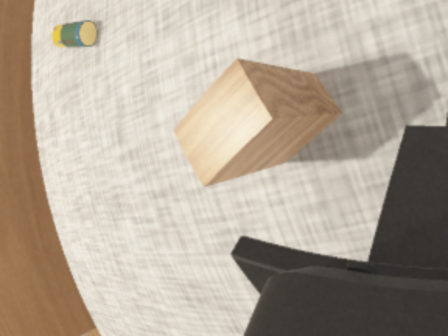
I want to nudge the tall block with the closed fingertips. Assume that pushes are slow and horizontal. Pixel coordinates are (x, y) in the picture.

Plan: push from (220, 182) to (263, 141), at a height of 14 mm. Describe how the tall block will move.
It slides along with almost no turn.
